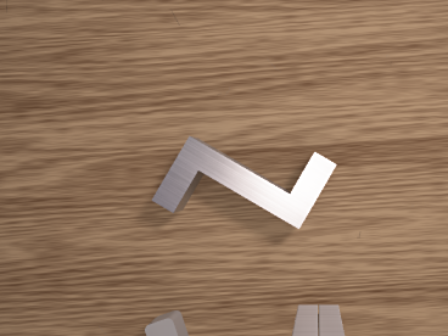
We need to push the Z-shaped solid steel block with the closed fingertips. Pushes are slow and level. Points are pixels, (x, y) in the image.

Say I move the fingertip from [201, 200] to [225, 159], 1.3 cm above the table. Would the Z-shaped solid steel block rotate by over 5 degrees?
Yes
